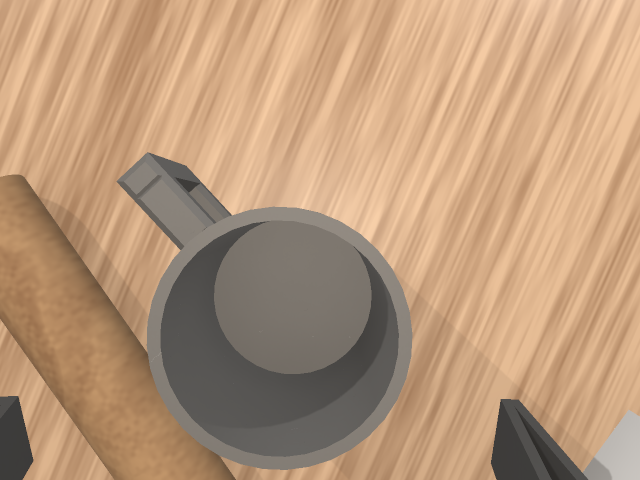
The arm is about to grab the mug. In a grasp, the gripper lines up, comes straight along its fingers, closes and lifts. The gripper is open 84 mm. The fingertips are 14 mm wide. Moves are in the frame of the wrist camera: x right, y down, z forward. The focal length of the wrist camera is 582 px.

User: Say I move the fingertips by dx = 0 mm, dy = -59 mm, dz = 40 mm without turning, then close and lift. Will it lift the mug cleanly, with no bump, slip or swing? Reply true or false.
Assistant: false

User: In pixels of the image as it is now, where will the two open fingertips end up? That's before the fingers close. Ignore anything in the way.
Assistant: (106, 138) and (446, 140)

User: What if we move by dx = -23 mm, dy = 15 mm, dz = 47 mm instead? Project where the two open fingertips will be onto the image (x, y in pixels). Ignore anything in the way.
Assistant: (27, 428) and (351, 430)

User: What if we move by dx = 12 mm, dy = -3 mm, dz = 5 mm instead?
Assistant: (105, 404) and (553, 407)
